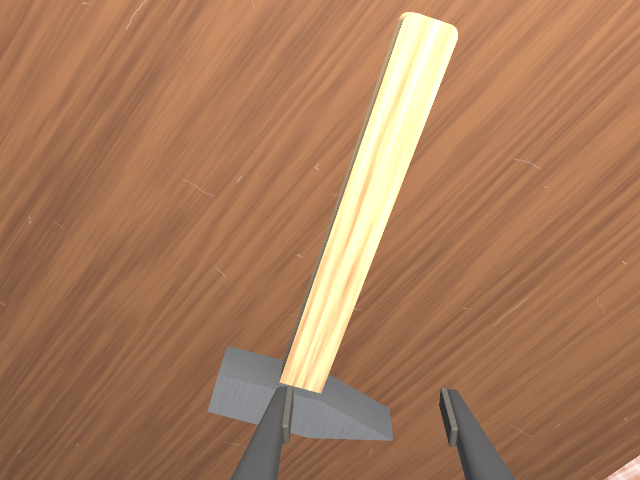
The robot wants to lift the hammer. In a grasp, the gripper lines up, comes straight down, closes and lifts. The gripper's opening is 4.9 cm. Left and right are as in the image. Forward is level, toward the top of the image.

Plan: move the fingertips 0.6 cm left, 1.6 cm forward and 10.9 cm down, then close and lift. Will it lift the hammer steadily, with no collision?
No.

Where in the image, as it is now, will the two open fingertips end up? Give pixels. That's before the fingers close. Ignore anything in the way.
(296, 227) and (393, 227)
